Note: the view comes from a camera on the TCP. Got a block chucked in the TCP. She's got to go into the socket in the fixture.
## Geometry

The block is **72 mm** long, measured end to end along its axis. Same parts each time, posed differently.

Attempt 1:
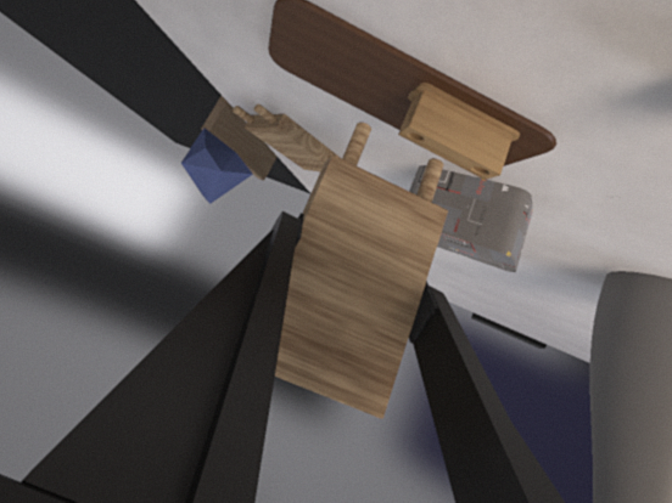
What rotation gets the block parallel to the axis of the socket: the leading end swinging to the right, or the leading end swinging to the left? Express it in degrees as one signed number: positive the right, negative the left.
2
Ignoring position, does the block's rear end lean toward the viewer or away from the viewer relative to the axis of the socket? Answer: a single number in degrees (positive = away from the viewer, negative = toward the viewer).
1
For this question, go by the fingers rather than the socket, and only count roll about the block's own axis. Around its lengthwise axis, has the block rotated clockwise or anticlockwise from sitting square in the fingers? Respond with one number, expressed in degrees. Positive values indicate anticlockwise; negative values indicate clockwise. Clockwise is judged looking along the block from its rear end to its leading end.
0
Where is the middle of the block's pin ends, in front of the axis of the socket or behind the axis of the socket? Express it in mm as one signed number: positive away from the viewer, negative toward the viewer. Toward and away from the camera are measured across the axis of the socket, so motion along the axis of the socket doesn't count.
-15.8

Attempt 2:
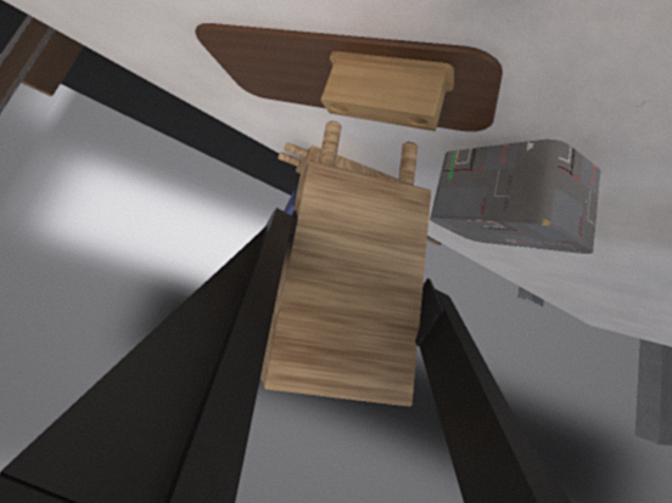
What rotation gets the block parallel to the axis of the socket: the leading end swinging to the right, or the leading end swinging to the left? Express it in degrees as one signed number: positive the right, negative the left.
8
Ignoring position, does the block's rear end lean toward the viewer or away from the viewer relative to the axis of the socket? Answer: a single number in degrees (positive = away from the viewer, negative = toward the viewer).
1
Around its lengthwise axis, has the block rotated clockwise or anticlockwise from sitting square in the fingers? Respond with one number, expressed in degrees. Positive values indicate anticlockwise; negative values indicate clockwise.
-1
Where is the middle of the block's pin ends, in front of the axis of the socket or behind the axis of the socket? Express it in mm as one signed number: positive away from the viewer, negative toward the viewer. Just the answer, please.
2.5

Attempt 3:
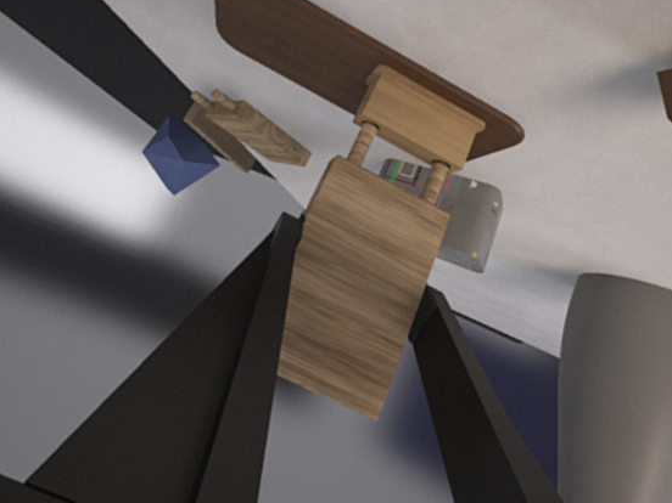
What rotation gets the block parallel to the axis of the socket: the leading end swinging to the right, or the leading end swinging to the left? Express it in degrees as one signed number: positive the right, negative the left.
0
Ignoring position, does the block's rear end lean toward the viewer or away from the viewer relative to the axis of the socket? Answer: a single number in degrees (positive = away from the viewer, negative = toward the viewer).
0
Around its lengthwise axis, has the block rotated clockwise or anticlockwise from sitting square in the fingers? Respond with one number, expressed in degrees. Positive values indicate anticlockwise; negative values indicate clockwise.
0
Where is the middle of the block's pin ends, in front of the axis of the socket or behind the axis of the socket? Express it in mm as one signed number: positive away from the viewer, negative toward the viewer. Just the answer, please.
0.0

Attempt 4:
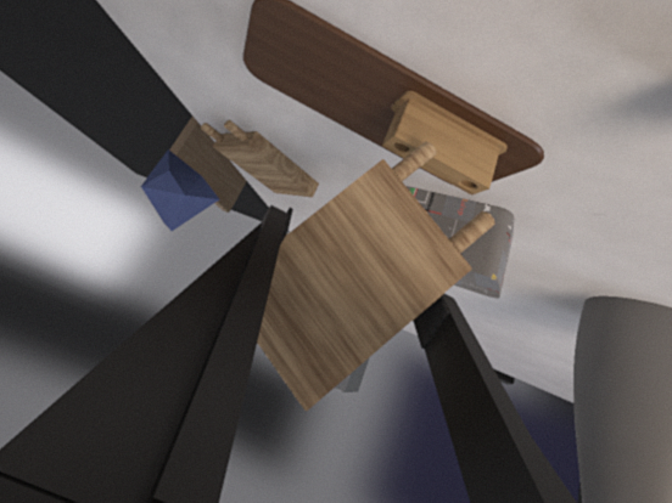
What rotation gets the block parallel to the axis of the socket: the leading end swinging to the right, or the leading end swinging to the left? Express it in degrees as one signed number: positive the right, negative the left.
-31
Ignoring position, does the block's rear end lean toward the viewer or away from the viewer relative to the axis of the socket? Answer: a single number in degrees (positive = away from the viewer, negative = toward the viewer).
7
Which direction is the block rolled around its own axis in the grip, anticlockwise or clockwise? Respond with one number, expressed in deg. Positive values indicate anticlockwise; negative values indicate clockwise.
11
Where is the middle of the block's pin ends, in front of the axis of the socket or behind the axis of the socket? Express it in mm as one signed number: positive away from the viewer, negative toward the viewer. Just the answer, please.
-9.8

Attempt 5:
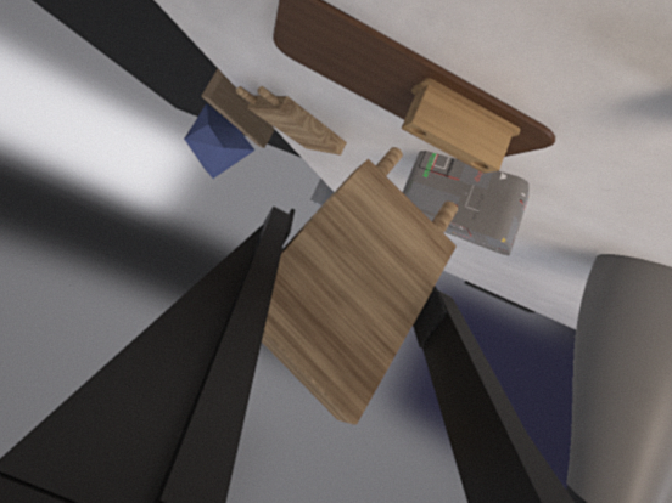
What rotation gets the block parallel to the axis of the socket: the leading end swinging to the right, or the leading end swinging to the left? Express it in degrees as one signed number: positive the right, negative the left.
-10
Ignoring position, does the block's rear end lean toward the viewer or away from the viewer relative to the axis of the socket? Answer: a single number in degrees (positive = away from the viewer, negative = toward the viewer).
-27
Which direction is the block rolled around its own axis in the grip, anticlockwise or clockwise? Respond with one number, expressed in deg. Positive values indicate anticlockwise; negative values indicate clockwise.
-3
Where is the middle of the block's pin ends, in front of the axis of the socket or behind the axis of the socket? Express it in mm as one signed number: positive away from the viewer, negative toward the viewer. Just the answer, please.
-3.6

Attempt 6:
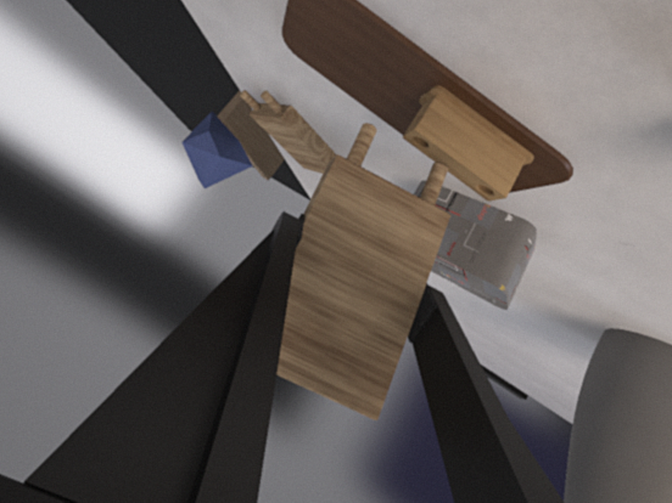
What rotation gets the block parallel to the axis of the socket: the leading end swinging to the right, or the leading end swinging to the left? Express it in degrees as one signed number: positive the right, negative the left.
9
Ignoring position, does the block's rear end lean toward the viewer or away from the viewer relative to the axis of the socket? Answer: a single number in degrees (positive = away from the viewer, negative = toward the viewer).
2
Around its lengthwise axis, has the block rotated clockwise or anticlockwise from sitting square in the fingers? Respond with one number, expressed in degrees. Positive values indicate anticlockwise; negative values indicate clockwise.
1
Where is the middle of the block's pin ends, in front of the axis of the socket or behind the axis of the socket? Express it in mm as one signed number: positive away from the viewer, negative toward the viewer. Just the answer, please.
-5.2

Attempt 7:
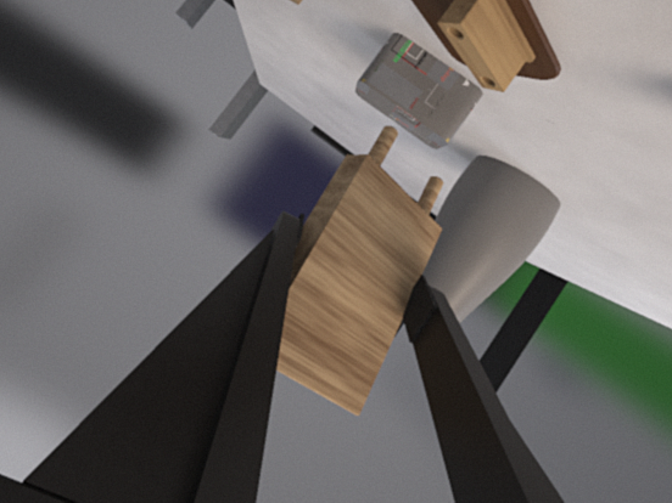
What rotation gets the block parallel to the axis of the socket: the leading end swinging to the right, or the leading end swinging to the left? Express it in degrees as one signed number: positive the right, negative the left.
7
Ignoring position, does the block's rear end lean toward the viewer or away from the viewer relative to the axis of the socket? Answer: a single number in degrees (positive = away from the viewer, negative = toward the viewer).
-18
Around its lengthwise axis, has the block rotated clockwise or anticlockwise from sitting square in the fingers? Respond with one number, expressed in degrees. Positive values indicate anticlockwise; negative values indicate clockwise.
-23
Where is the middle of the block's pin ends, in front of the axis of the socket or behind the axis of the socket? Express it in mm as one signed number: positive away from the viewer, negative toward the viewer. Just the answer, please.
-5.4

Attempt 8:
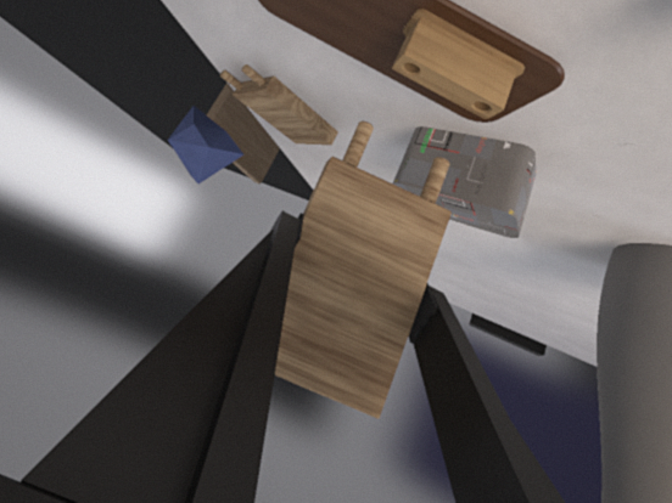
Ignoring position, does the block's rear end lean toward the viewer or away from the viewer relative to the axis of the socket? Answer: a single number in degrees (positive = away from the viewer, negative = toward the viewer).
6
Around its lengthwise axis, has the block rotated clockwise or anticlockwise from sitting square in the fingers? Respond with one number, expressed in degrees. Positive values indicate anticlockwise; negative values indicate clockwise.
3
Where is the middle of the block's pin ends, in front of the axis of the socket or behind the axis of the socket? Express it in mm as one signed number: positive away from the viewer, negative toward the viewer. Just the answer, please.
1.5
